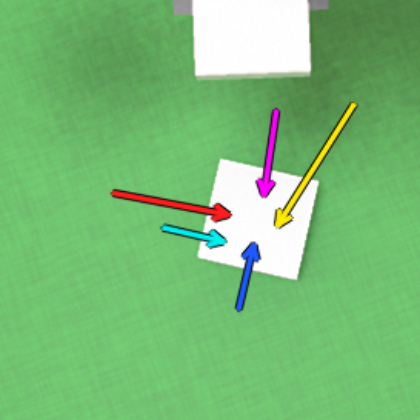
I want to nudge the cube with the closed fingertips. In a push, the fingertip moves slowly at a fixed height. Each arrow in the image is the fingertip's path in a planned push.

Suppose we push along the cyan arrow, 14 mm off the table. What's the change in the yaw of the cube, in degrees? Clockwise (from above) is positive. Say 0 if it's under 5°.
-15
